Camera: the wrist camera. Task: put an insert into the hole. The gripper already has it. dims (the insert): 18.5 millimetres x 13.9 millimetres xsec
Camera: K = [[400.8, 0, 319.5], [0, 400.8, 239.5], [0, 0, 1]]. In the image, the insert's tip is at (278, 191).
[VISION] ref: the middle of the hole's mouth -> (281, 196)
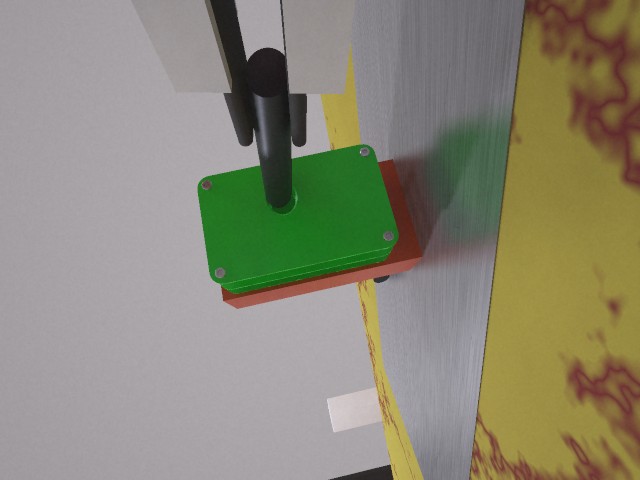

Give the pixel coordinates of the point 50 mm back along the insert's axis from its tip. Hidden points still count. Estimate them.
(273, 138)
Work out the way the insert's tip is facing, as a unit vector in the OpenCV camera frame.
[-0.06, 0.30, 0.95]
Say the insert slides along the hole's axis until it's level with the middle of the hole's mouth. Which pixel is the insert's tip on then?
(279, 193)
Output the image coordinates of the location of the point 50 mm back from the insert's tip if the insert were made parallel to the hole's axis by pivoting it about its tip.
(263, 140)
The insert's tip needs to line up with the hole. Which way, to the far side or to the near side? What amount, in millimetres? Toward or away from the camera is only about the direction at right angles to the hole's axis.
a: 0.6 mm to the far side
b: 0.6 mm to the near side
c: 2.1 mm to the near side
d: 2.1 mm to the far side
c
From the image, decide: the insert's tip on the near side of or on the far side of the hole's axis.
far side
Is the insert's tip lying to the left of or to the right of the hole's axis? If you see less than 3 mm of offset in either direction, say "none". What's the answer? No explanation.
none
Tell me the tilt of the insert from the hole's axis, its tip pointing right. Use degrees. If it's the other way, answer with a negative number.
-5
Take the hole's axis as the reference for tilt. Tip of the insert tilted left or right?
Left
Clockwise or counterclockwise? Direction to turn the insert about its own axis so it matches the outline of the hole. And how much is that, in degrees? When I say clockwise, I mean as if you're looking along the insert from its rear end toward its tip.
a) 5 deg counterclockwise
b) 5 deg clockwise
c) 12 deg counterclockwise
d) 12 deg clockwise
c
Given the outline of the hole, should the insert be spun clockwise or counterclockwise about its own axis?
counterclockwise
